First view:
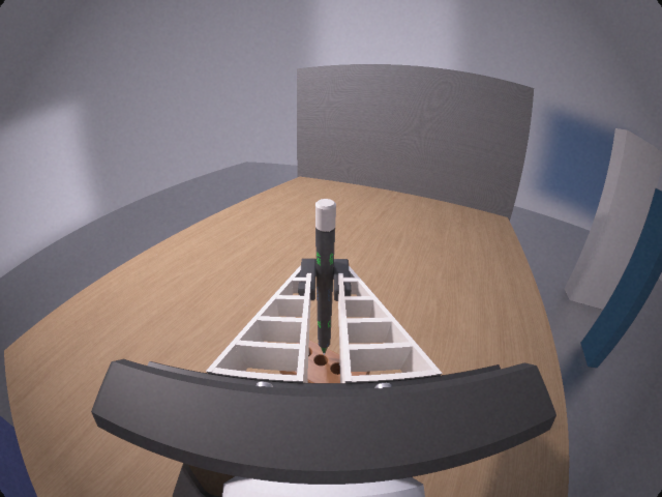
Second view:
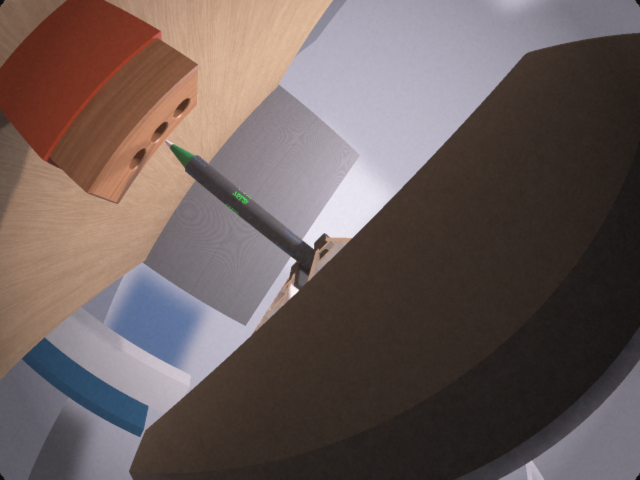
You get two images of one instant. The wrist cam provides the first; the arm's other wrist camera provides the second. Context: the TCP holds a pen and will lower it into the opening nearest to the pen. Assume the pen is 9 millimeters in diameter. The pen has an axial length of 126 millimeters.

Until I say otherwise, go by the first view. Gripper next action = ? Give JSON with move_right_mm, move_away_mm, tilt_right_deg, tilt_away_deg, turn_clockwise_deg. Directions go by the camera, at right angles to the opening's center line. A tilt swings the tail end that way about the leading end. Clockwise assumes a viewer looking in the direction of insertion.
{"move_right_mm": -2.3, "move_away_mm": -2.7, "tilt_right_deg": 0, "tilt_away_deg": 7, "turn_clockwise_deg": 0}
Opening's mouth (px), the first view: (321, 359)
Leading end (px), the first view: (324, 354)
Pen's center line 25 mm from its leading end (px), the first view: (324, 337)
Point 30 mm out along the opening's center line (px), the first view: (320, 335)
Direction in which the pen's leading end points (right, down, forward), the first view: [-0.02, 0.80, 0.61]
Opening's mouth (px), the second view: (159, 132)
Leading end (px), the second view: (165, 141)
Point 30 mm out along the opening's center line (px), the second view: (210, 171)
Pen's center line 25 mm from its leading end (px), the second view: (204, 173)
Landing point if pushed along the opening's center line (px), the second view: (159, 136)
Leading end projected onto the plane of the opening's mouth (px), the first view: (324, 357)
